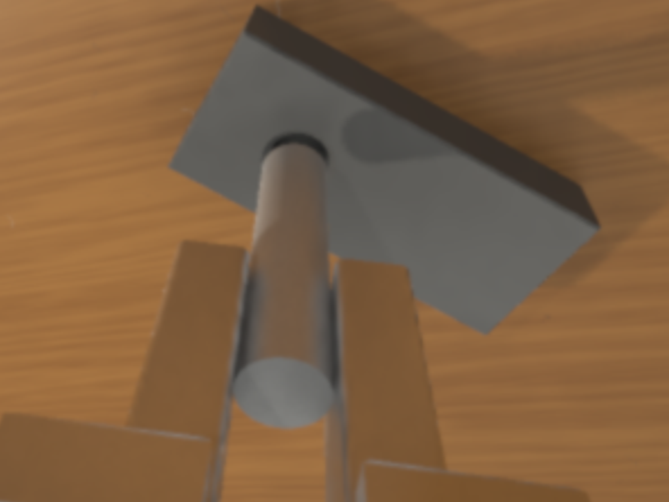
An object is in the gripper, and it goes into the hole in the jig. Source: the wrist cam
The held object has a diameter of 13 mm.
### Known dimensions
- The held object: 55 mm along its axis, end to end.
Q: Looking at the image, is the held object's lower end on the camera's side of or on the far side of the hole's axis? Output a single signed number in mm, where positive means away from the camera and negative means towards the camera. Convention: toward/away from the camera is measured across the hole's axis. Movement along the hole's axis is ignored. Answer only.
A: -4.6

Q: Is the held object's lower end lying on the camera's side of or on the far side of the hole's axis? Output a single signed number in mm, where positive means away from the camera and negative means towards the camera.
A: -4.6

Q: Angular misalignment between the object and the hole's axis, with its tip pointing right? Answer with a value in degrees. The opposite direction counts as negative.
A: -4

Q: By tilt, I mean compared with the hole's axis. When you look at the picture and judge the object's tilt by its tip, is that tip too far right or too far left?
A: The tip is too far left.

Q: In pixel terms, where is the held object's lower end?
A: (294, 171)

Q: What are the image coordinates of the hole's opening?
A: (298, 163)

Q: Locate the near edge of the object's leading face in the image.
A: (299, 144)

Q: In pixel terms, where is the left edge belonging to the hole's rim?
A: (268, 157)

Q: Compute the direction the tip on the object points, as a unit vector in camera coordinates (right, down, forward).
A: [0.11, -0.45, 0.88]

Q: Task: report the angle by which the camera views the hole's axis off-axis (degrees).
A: 32 degrees

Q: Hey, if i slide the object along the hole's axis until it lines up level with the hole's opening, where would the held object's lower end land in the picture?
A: (299, 145)

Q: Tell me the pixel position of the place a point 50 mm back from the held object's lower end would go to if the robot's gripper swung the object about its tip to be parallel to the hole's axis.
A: (258, 367)
